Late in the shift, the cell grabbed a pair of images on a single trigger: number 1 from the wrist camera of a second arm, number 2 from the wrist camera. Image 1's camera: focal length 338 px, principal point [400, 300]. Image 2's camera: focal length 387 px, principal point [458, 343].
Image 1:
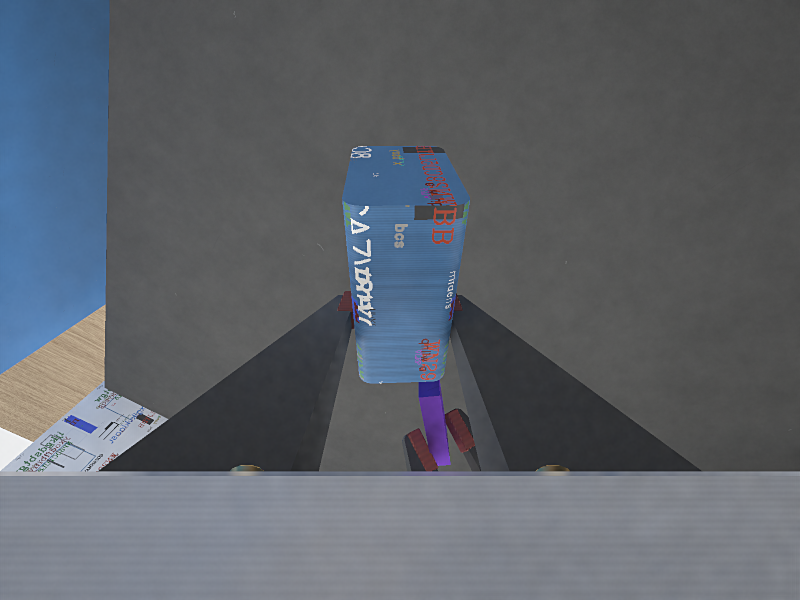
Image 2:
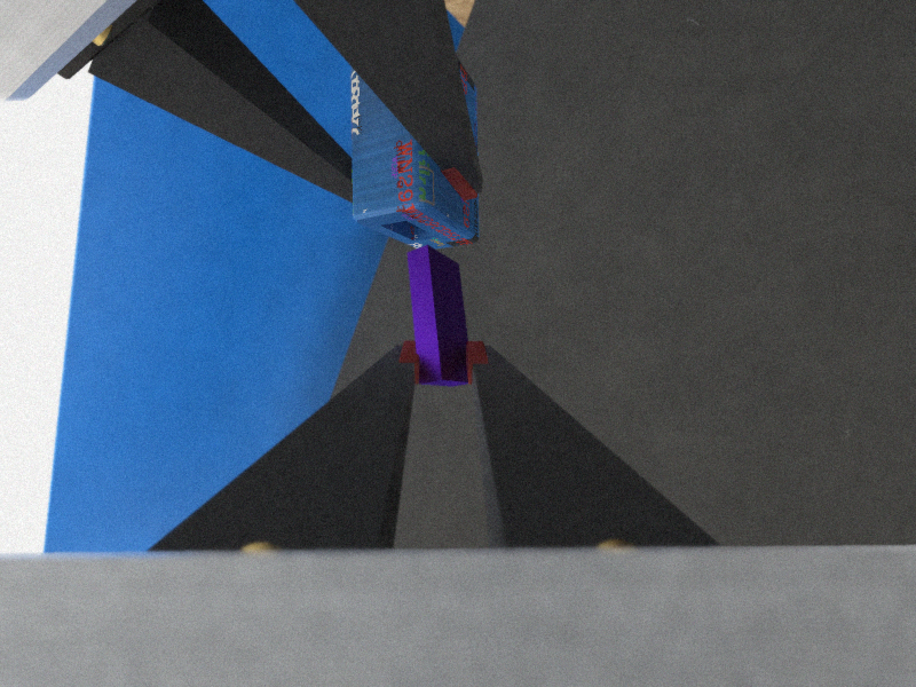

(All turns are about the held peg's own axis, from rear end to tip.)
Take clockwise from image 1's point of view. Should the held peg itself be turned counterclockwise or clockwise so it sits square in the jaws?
Counterclockwise
